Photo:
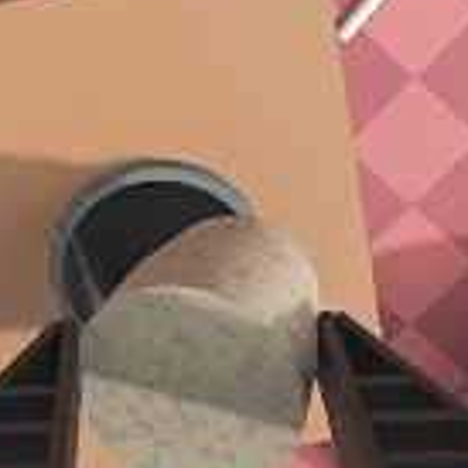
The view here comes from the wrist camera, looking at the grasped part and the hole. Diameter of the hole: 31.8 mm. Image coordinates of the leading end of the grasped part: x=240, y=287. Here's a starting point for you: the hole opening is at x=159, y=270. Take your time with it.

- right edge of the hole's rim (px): x=255, y=254
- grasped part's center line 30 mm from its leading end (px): x=186, y=392
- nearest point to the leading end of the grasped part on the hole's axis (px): x=161, y=288
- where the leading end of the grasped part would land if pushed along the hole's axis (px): x=235, y=270
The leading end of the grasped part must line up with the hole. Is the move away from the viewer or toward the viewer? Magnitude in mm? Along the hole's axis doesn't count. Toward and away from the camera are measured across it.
toward, 2 mm
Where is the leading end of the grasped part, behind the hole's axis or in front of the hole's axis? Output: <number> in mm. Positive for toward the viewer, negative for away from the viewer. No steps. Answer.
-2
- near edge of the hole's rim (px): x=143, y=181
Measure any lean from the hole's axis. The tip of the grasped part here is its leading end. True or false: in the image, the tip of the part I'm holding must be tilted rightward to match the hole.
False
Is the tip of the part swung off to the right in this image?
Yes.
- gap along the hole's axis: 6 mm
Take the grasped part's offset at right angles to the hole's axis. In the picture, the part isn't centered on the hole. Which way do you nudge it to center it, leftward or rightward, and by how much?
Leftward, 12 mm
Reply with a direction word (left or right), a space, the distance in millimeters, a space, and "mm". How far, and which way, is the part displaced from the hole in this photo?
right 12 mm
